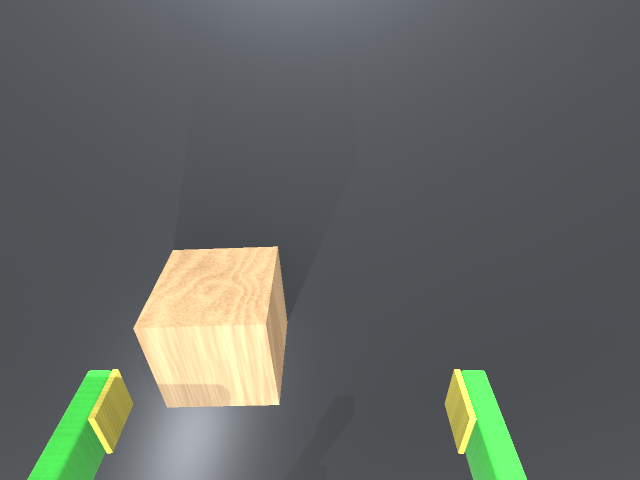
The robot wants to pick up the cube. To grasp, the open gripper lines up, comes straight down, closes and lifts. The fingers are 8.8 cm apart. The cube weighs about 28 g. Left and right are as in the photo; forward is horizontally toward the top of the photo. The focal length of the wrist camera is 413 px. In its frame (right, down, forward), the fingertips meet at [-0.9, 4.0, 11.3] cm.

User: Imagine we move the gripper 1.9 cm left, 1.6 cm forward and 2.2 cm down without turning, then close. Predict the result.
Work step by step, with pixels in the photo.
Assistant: Open fingertips: [77, 287] and [373, 286]
Their height above the table: 2.1 cm
Way in: clear.
The fingers overlap it by 1.5 cm from their tips.
Width at the pads: 3.5 cm
Once gripped, the pads press on it head-on.
Weight: about 28 g
Center of mass: [224, 324], 1.6 cm horizontally from the middle of where it's gripped
The pads can hold that.
Answer: It's held firmly, and lifts cleanly.
